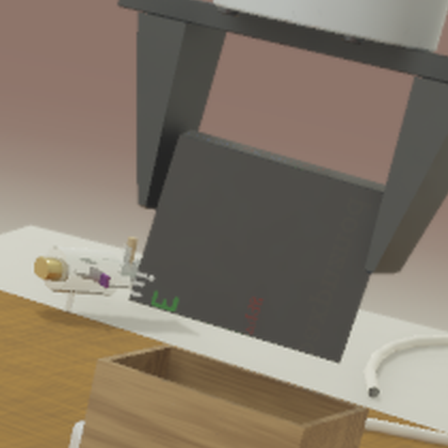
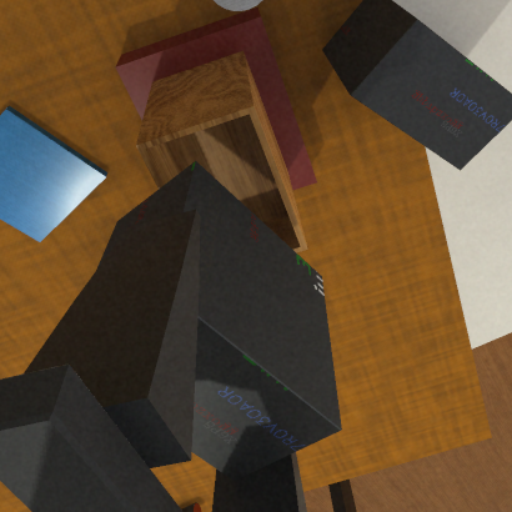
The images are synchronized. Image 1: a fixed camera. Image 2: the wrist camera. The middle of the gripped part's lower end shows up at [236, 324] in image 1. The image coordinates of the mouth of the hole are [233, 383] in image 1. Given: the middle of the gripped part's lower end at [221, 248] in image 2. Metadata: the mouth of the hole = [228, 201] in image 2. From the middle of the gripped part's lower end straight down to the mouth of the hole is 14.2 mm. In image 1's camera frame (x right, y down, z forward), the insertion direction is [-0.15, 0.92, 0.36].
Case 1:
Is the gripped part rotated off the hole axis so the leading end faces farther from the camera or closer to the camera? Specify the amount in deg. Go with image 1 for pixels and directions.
closer, 5 degrees
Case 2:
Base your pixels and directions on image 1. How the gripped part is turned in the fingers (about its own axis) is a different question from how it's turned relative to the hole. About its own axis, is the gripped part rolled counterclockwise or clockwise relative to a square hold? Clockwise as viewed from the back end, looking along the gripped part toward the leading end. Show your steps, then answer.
Across its leading end, its midline runs from [134, 293] to [341, 355]
Square in the fingers, that would run from [147, 291] to [331, 358]
So it's rolled about 24° counterclockwise
Answer: counterclockwise
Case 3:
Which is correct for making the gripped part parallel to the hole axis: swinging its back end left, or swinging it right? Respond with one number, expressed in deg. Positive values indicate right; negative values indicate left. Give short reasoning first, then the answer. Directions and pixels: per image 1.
Leading end at [236, 324]
30 mm back along its center line: [273, 212]
If it were straight, that would be at [263, 210]
The difference has a component of 10.1 px right
At about 3.97 px/mm, that's 10.1 / 3.97 = 2.5 mm
Its back end leans asin(2.5 / 30) = 5° that way, so its leading end points left
Answer: -5
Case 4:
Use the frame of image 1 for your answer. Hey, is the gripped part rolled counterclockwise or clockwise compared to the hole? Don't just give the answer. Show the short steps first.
Across its leading end, its midline runs from [134, 293] to [341, 355]
Matched to the hole, that would run from [146, 291] to [331, 358]
So it's rolled about 23° counterclockwise
Answer: counterclockwise
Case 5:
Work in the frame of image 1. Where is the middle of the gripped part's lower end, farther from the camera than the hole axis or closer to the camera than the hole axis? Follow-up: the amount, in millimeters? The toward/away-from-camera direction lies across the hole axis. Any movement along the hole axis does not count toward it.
farther, 6.1 mm
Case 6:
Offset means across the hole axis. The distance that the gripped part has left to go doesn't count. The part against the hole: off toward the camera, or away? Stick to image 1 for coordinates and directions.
away
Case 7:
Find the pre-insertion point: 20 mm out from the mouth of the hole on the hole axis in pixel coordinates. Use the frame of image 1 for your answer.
[250, 309]
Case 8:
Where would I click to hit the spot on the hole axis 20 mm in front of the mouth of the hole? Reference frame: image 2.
[230, 246]
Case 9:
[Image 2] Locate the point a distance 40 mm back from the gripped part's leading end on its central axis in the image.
[204, 381]
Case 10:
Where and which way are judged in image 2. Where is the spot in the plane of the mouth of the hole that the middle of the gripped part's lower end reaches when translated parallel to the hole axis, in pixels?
[220, 216]
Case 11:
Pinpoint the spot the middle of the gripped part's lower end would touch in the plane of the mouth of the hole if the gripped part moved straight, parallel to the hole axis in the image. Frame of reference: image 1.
[224, 376]
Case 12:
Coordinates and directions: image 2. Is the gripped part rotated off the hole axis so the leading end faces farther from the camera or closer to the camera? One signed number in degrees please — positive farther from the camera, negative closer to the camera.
0
